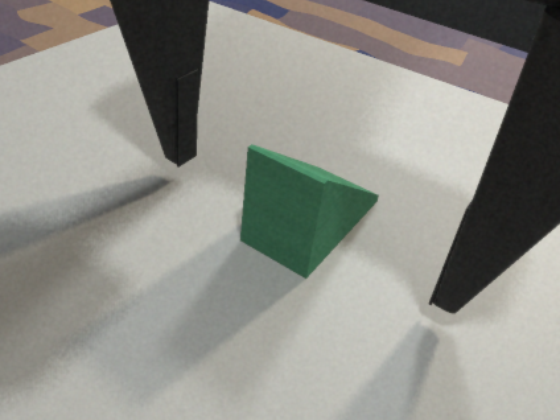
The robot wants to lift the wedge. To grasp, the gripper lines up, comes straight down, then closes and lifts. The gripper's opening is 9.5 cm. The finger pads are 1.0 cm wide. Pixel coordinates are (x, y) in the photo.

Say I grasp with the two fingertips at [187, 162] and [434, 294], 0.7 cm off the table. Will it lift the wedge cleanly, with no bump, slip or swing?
Yes.
